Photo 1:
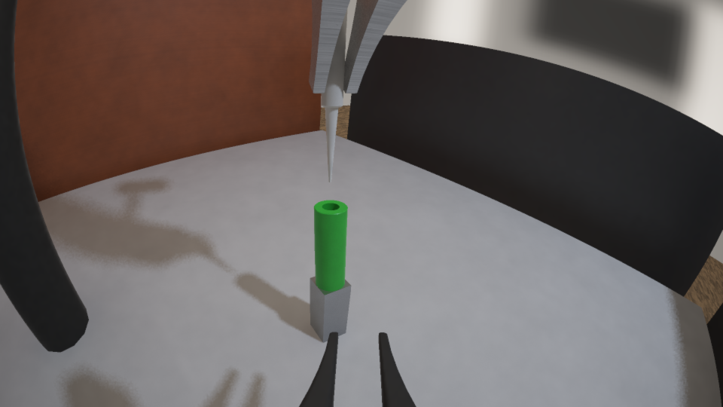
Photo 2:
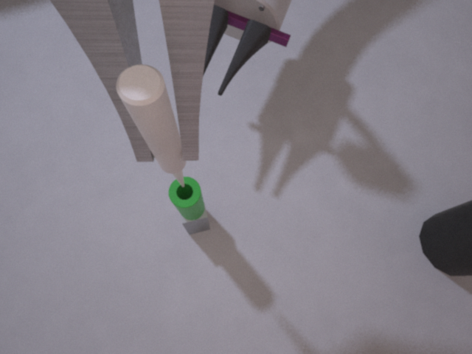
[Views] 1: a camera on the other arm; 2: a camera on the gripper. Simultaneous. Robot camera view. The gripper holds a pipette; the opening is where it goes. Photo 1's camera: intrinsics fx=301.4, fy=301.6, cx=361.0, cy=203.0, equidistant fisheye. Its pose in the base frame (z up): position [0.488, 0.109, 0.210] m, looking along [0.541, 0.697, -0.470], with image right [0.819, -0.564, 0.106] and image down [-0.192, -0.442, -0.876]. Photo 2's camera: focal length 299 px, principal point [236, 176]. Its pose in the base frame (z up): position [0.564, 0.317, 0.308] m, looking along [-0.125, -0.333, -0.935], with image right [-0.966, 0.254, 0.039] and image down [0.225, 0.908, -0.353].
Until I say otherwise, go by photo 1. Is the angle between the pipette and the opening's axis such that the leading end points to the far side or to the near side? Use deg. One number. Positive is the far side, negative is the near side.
0.1

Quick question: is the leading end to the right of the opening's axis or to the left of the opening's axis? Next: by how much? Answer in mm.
0.8 mm left
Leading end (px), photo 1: [330, 181]
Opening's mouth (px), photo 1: [330, 206]
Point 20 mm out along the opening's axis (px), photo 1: [331, 176]
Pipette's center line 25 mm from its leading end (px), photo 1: [330, 141]
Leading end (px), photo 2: [183, 185]
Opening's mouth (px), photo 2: [184, 191]
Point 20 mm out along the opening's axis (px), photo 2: [181, 184]
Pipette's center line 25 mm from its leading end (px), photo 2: [178, 174]
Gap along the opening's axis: 16.8 mm
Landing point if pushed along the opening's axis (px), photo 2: [185, 191]
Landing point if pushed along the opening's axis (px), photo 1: [329, 206]

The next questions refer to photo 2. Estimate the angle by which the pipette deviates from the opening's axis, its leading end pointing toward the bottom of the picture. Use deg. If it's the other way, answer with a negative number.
0.0
